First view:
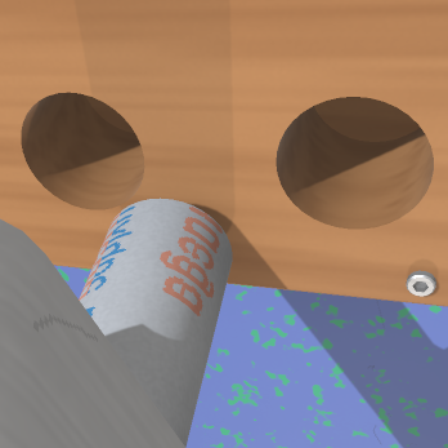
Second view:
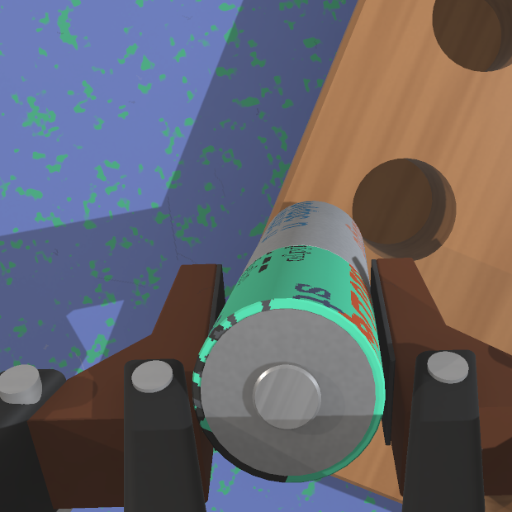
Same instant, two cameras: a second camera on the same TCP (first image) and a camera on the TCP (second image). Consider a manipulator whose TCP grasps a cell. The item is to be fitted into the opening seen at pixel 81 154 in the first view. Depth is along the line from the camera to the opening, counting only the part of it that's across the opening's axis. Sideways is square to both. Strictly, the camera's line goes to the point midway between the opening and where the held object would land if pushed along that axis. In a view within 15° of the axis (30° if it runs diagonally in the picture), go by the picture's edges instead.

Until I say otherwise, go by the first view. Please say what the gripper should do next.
Tilt the cell's rear end 5 deg left, pivoting on its tip. Move the cell 20.4 mm left and 4.1 mm to the near side. Then guide it straight in.
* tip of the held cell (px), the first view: (169, 249)
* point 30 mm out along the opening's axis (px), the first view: (0, 266)
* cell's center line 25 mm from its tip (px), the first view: (132, 358)
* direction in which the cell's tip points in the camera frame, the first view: [0.27, -0.69, 0.67]
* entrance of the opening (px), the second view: (404, 210)
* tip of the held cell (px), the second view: (312, 251)
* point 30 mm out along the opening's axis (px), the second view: (432, 227)
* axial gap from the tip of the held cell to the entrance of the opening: 4.0 mm
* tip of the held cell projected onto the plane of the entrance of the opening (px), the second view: (312, 248)
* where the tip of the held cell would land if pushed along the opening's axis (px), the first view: (176, 235)
